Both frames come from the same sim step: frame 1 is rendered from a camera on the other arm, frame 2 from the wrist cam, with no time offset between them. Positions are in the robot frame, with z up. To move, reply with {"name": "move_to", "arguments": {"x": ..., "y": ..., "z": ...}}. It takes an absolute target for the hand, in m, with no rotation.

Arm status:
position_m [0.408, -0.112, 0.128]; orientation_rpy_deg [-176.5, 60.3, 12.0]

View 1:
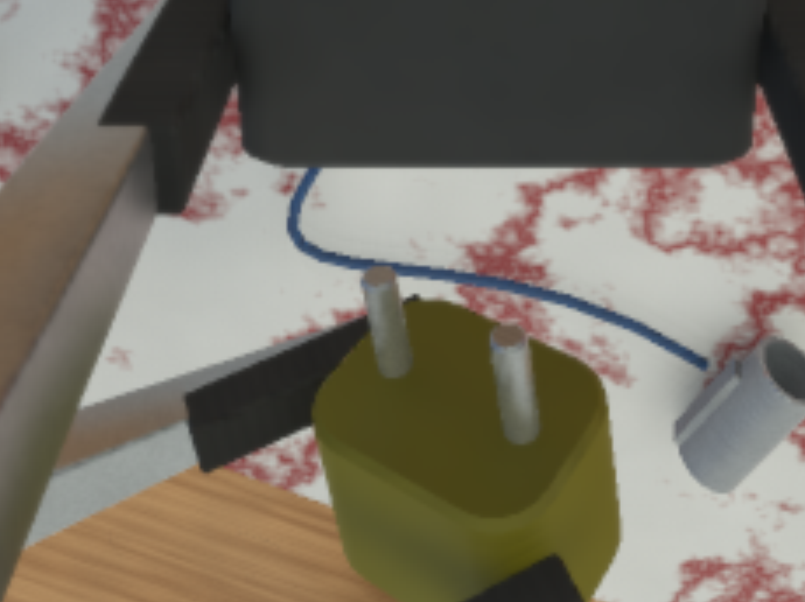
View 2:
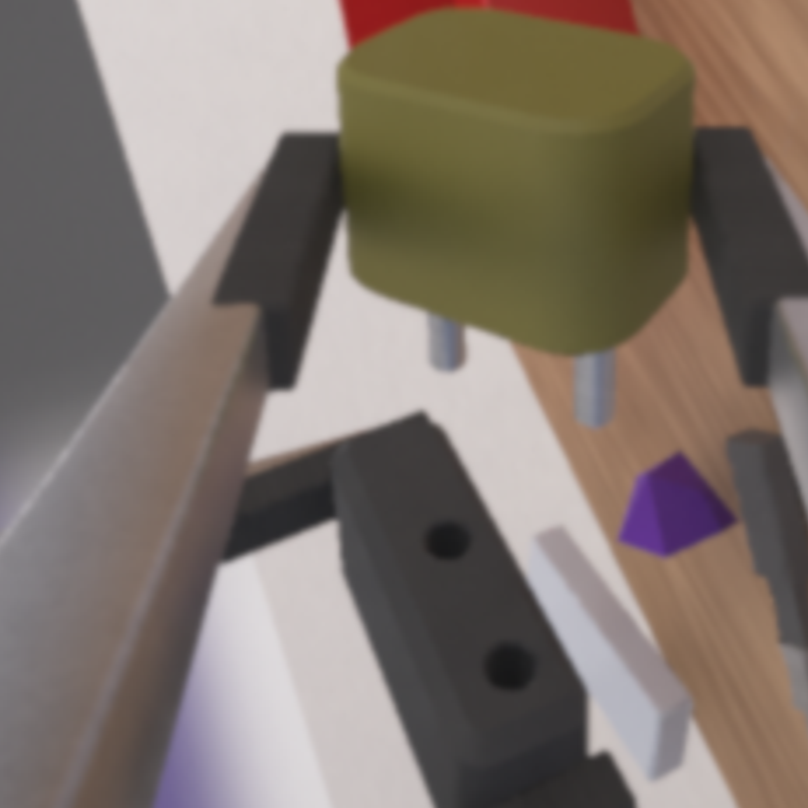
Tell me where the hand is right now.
[0.408, -0.112, 0.128]
